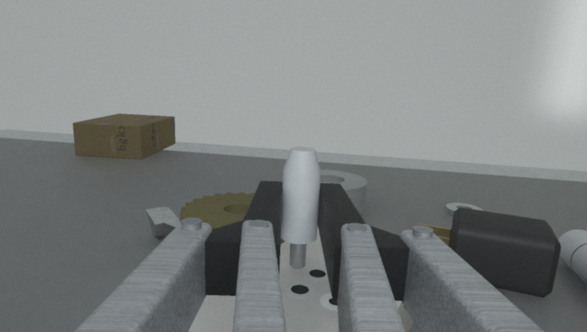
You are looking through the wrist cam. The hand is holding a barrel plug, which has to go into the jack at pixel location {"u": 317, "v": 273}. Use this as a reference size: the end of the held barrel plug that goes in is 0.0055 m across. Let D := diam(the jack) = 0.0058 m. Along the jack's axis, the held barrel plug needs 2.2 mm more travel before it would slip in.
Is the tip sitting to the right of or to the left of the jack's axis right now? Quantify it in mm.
7.1 mm left
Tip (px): [297, 266]
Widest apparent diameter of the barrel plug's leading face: 11 px
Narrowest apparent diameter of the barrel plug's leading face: 5 px
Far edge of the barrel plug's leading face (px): [297, 263]
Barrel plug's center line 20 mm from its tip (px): [299, 211]
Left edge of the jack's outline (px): [309, 272]
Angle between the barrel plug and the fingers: 90°
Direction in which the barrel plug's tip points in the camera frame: [-0.04, 0.97, 0.23]
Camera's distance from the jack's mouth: 14.5 cm
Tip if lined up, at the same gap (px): [317, 267]
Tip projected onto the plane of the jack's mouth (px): [297, 272]
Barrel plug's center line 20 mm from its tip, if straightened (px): [299, 211]
